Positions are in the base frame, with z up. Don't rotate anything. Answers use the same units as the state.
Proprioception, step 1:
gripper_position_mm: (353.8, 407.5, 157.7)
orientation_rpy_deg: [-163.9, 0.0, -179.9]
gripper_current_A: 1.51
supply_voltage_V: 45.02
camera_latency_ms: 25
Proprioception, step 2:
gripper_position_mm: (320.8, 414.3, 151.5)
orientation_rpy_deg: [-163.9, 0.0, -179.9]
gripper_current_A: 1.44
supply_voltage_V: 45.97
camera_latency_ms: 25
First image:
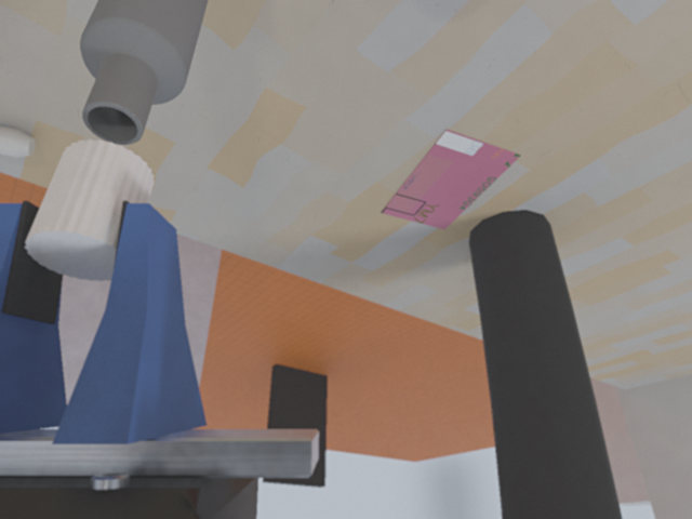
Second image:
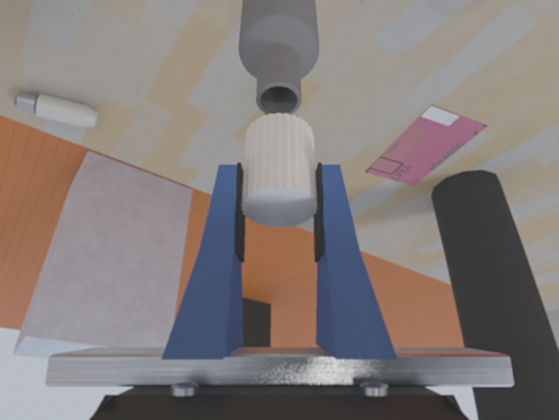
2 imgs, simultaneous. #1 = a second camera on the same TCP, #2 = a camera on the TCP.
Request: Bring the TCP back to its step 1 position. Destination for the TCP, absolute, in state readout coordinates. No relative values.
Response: (353.8, 407.5, 157.7)
